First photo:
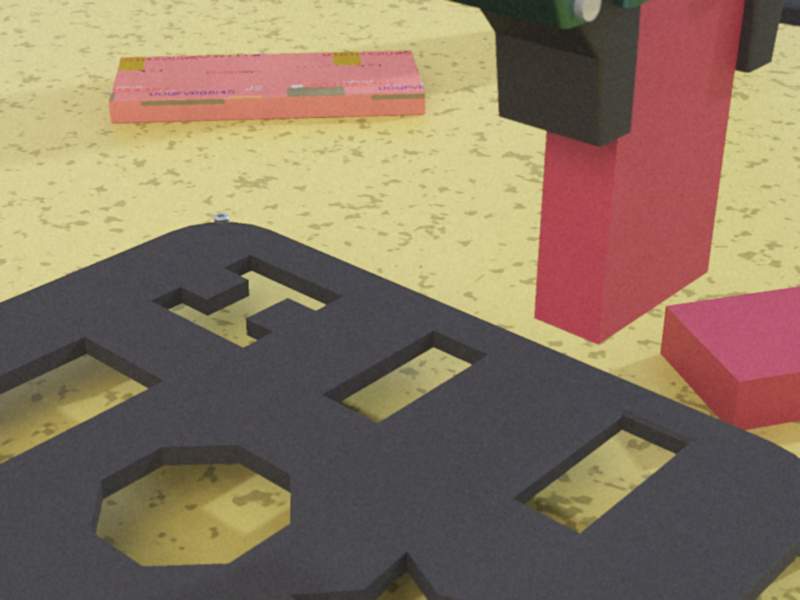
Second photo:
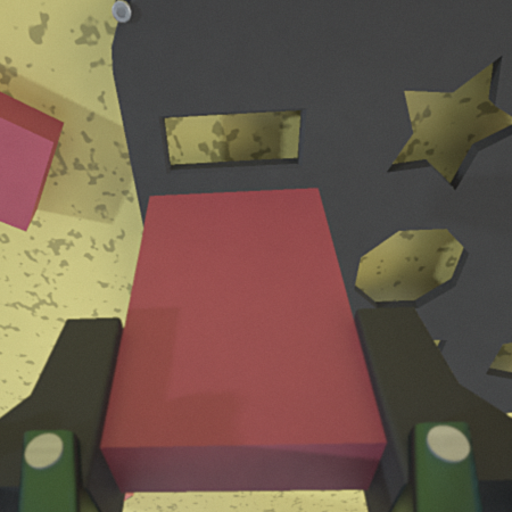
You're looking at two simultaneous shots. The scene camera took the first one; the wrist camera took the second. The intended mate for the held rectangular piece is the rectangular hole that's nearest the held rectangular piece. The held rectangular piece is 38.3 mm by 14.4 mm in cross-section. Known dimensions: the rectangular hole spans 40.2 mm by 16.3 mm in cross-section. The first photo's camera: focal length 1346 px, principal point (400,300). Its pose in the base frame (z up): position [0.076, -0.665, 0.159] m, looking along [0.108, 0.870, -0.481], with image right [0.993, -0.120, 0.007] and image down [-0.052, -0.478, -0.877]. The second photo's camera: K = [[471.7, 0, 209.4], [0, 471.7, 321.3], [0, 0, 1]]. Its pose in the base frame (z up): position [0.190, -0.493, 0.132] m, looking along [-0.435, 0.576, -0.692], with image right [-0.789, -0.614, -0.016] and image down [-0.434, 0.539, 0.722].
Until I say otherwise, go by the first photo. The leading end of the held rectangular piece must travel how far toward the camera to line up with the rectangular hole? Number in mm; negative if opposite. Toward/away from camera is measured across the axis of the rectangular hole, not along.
0.2
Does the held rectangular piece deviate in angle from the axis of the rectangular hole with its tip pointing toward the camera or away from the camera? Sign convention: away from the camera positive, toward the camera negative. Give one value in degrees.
0
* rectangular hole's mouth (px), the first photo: (603,466)
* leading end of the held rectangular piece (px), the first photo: (623,294)
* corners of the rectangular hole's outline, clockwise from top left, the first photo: (512,494), (623,411), (688,440), (579,529)
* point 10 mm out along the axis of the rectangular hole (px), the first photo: (607,426)
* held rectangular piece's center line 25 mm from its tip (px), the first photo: (635,174)
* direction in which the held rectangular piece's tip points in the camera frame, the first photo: [-0.01, 0.88, 0.48]
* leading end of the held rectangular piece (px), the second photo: (233,218)
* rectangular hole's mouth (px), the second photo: (233,143)
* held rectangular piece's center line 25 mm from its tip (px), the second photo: (236,289)
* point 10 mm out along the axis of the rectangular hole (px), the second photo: (233,159)
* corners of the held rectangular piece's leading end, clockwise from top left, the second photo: (149,196), (317,188), (312,240), (158,246)
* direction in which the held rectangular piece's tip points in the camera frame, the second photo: [0.02, -0.72, 0.69]
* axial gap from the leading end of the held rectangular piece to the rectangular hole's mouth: 40.3 mm
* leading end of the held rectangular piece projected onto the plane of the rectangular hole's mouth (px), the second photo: (231,141)
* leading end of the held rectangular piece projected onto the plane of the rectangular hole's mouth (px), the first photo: (606,466)
